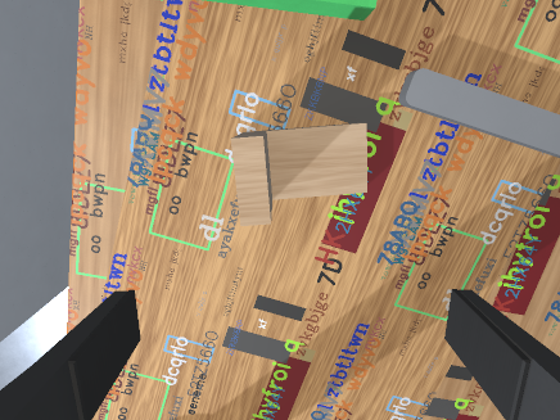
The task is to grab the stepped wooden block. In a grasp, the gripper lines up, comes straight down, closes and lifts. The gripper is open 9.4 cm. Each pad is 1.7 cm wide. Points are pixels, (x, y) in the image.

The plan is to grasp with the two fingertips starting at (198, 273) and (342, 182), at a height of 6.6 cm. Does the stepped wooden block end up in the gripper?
No.
